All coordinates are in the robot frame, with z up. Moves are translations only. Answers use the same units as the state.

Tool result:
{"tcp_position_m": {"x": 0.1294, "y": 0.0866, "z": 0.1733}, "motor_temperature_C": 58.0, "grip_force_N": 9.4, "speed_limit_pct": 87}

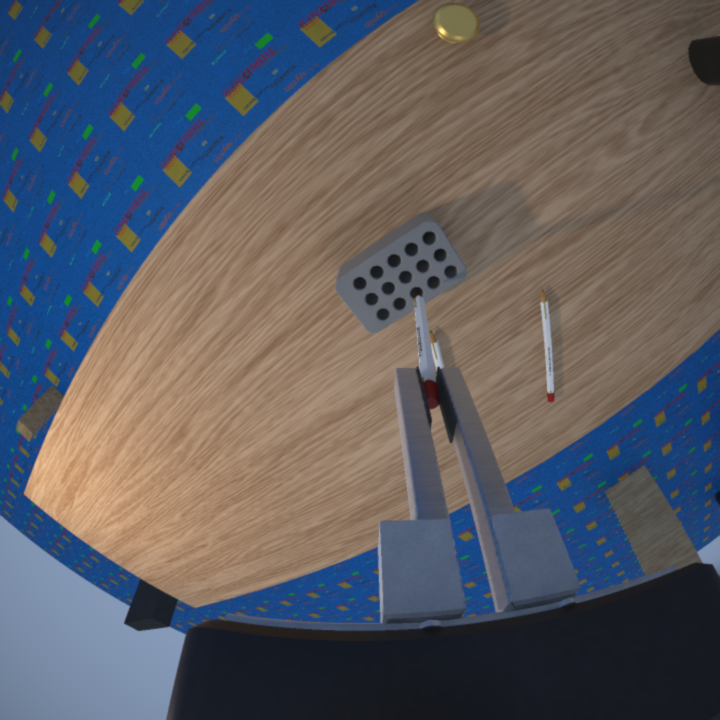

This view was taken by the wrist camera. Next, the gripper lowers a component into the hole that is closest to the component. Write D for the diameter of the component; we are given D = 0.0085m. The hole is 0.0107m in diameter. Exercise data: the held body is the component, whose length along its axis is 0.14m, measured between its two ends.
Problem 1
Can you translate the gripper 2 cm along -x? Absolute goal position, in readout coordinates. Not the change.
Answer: {"x": 0.1094, "y": 0.0866, "z": 0.1733}
